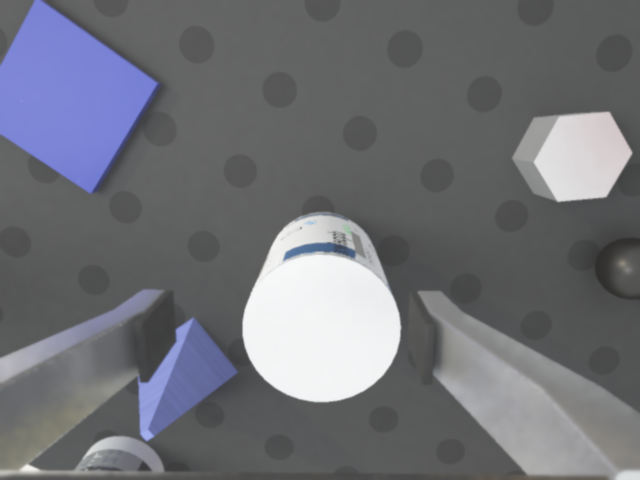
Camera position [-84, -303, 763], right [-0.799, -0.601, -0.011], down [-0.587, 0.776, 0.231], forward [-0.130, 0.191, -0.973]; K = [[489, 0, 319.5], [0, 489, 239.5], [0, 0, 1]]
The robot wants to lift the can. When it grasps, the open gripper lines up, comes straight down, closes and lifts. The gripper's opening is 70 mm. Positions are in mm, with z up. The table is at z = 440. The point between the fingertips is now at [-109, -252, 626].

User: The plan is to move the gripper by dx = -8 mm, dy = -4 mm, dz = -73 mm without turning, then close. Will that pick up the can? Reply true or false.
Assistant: false
